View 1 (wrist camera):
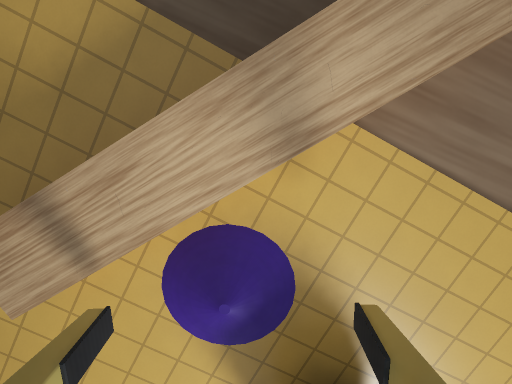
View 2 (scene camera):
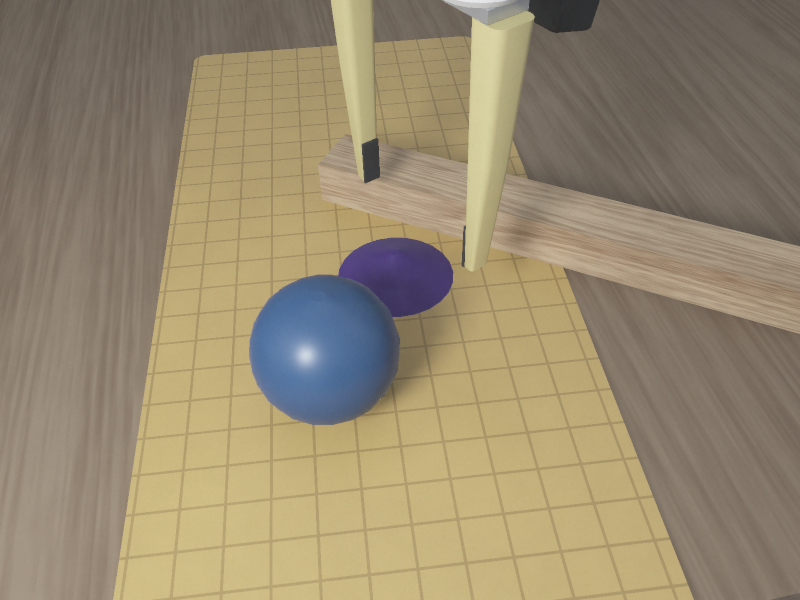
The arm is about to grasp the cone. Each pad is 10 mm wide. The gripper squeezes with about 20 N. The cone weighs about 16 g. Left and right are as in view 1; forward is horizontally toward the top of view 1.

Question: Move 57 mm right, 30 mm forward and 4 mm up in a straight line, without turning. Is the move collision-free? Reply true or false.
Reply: true
